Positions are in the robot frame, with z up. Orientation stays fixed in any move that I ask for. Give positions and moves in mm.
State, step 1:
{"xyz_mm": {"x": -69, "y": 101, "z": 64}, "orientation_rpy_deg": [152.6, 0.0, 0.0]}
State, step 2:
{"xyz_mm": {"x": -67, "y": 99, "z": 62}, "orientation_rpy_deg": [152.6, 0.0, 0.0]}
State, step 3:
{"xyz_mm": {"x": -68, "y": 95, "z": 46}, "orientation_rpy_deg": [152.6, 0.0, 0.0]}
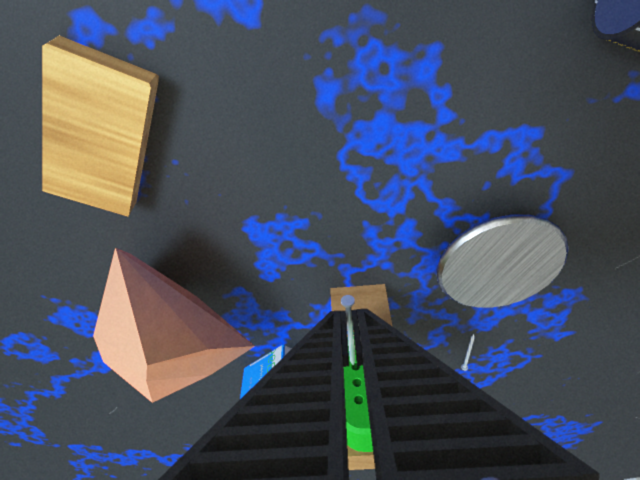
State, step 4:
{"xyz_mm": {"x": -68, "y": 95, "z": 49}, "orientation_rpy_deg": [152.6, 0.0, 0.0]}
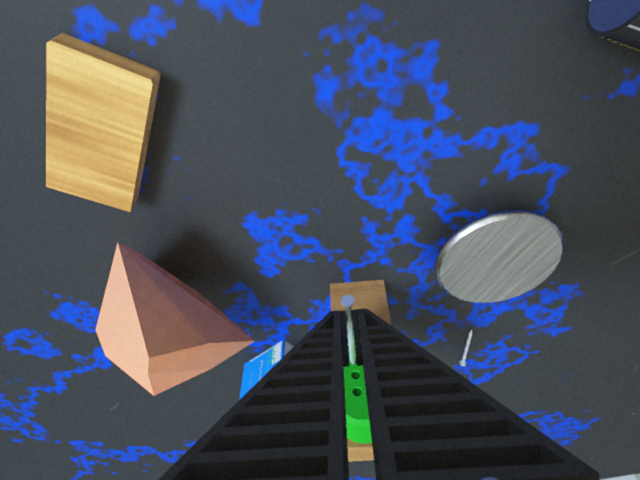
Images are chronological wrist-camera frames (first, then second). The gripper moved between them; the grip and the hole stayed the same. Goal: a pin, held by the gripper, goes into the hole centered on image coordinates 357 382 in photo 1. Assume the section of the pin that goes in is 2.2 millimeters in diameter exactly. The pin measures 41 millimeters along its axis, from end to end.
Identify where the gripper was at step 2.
{"x": -67, "y": 99, "z": 62}
